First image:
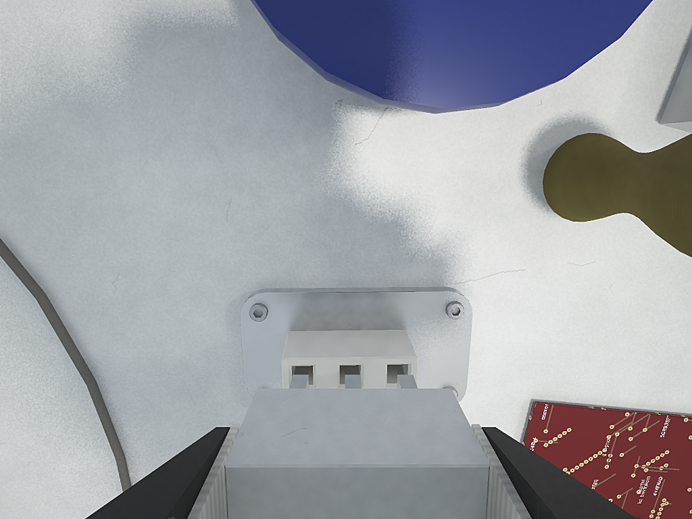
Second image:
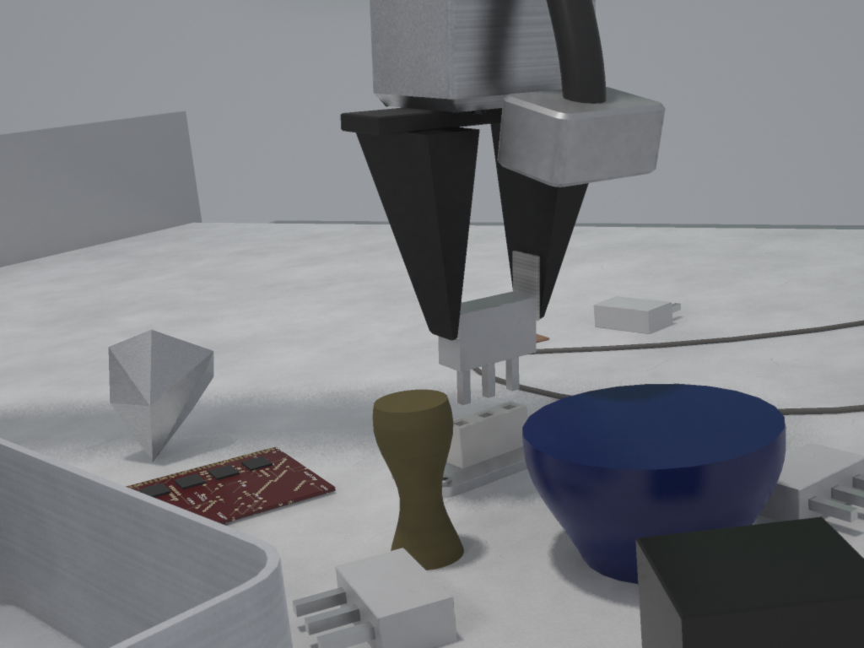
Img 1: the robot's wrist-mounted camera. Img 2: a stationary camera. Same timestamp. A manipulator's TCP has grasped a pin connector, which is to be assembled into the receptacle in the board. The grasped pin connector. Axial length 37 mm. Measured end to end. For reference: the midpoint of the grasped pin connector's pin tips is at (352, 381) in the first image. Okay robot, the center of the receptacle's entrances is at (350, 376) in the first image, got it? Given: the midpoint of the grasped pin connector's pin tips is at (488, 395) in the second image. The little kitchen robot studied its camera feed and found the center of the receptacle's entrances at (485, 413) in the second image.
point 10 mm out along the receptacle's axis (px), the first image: (352, 399)
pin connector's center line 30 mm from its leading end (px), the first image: (355, 472)
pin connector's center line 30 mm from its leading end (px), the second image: (487, 320)
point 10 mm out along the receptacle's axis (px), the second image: (483, 389)
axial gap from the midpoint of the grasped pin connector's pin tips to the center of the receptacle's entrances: 8 mm
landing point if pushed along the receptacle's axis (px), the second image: (490, 415)
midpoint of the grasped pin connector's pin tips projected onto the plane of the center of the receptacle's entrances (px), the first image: (351, 364)

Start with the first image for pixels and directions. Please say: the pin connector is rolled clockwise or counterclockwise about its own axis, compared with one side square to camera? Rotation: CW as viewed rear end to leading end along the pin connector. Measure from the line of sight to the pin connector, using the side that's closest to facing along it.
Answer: clockwise

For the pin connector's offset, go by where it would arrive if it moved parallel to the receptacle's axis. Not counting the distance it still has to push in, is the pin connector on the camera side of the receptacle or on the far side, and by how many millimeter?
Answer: On the camera side, 3 mm.

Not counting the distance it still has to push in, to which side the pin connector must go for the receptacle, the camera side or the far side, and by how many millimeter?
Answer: To the far side, 3 mm.

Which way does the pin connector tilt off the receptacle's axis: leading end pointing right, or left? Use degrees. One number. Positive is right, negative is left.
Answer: 1

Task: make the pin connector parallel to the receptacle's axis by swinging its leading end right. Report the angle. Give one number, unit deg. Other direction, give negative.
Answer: -1

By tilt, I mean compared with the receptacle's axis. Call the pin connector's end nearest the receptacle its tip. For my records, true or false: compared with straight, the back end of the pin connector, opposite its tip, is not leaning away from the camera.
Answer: True

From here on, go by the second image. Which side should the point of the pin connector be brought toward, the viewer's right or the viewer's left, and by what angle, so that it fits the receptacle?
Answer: The viewer's right, 4°

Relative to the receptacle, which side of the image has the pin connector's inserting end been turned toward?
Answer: Left
